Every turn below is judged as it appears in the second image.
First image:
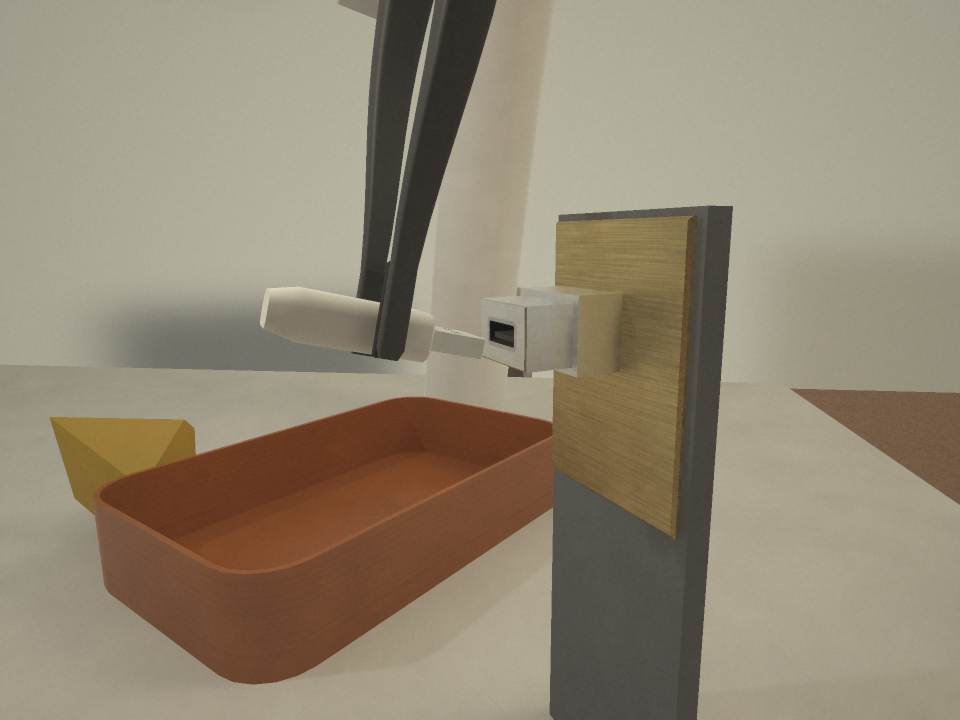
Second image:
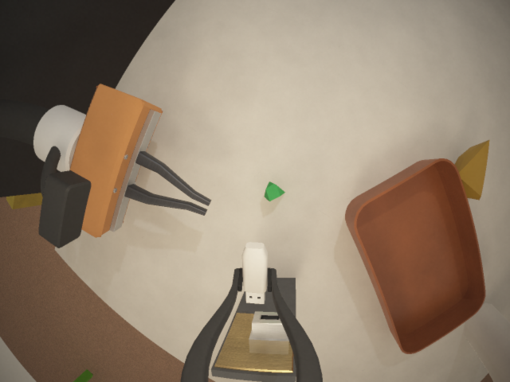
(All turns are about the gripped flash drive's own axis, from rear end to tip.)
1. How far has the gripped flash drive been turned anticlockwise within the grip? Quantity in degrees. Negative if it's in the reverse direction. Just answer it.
-7
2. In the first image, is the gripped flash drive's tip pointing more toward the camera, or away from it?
away
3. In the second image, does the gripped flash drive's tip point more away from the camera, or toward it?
away
